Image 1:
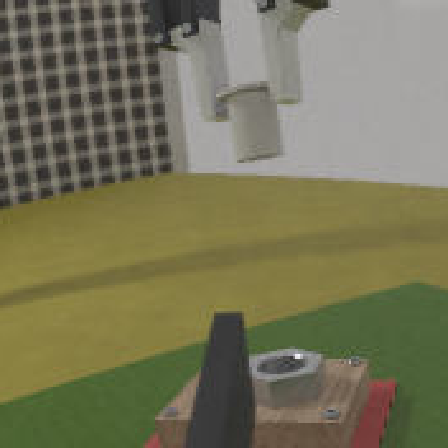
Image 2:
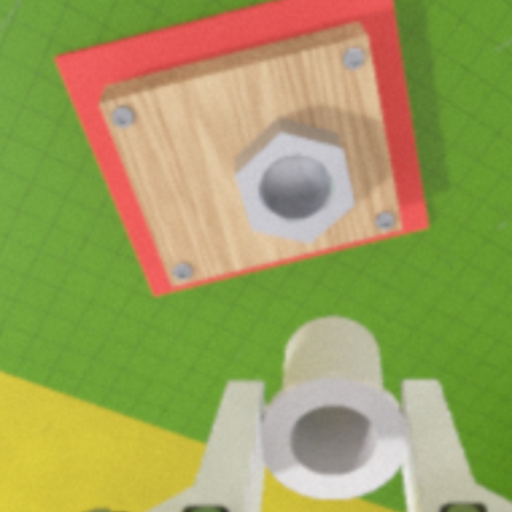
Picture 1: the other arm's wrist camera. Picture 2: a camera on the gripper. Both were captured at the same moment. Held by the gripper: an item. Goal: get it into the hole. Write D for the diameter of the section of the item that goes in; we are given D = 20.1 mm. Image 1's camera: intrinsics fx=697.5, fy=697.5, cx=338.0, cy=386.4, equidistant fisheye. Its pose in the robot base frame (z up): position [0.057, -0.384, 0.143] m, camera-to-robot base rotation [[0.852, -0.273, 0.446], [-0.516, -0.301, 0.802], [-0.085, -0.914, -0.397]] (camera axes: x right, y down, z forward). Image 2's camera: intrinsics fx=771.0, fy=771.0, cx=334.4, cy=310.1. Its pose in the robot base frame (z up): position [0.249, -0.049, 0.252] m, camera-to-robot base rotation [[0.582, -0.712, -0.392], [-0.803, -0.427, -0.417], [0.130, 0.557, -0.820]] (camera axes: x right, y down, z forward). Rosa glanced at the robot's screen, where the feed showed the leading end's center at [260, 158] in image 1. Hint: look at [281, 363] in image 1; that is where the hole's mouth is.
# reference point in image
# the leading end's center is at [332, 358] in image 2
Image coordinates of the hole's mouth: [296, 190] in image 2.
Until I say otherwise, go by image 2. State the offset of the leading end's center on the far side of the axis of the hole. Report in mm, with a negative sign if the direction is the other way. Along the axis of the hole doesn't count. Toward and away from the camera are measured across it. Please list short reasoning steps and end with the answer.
Image 2: leading end at [332, 358], hole at [296, 190]
Image 1: leading end at [260, 158], hole at [281, 363]
Let g be the gap along the axis, d the offset away from image 2's camera, and s the offset to the right in image 2
s ≈ 0.3 mm
In image 2 it looks 36.3 mm out along the axis: 0.43 g + 0.9 d = 36.3
In image 1 it looks 84.2 mm out along the axis: 0.93 g - 0.34 d - 0.13 s = 84.2
Solving: g = 89.7 mm, d = -2.5 mm
Final answer: -2.5

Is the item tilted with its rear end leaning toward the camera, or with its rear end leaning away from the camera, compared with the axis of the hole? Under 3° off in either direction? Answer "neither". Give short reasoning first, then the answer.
Leading end at [332, 358]
20 mm back along its center line: [333, 412]
If it were straight, that would be at [345, 421]
The difference has a component of 9.9 px toward the camera
At about 3.86 px/mm, that's 9.9 / 3.86 = 2.6 mm
Its rear end leans asin(2.6 / 20) = 7° that way, so its leading end points away from the camera
Final answer: toward

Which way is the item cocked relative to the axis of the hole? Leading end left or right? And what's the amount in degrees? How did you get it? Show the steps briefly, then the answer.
Leading end at [332, 358]
20 mm back along its center line: [333, 412]
If it were straight, that would be at [345, 421]
The difference has a component of 10.5 px left
At about 5.2 px/mm, that's 10.5 / 5.2 = 2.0 mm
Its rear end leans asin(2.0 / 20) = 6° that way, so its leading end points right
Final answer: right, 6°
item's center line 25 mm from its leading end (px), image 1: [251, 99]
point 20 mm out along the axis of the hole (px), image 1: [276, 320]
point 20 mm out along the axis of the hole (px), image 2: [302, 220]
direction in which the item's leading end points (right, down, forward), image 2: [-0.01, -0.47, 0.88]
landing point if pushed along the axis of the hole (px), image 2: [295, 182]
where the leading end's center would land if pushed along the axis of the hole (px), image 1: [283, 361]

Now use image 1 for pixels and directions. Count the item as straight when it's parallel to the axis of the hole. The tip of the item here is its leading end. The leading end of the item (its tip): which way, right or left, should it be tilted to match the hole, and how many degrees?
Left, 3°

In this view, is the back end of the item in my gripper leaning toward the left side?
Yes

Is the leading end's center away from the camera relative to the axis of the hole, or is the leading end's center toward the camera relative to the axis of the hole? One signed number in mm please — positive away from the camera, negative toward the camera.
2.3
